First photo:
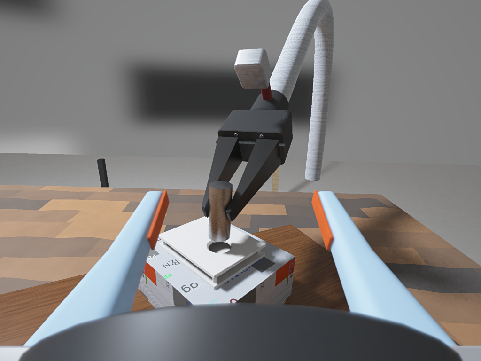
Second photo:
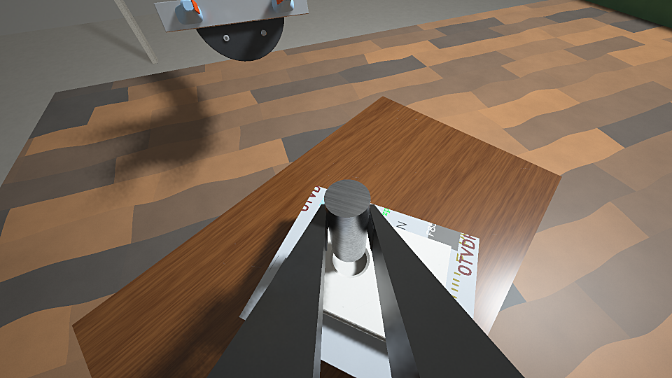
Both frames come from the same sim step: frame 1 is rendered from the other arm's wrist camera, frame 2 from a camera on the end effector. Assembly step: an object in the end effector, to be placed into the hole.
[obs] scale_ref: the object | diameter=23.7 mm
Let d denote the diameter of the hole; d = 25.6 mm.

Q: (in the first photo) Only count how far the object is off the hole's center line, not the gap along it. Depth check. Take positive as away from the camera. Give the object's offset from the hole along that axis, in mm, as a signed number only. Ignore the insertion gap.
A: -3
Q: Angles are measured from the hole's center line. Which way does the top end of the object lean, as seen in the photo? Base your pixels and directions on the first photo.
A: Right
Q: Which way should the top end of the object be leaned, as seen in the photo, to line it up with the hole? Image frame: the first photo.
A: Left
